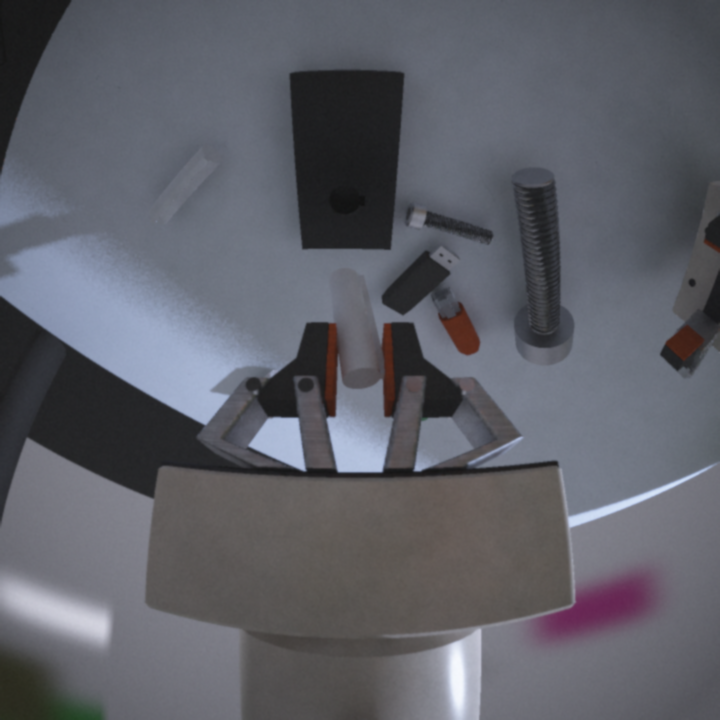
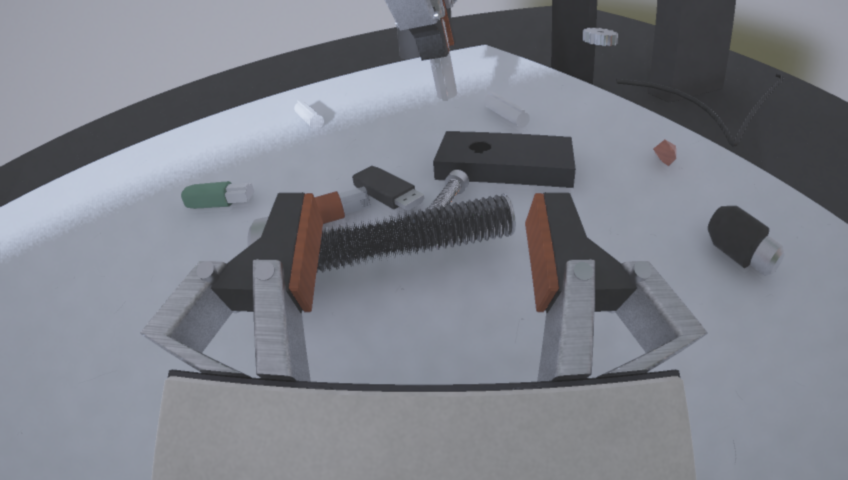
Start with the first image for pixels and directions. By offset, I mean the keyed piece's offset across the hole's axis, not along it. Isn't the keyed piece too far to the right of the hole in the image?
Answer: Yes
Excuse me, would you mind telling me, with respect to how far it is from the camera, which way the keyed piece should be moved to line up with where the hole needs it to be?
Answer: Nearer the camera
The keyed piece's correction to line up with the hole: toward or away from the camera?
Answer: Toward
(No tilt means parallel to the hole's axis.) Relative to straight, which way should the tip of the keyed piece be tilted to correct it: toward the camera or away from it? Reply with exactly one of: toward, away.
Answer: away
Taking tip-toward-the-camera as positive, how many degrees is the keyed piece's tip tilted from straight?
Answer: 4 degrees
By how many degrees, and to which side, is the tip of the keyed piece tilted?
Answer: 9° to the left
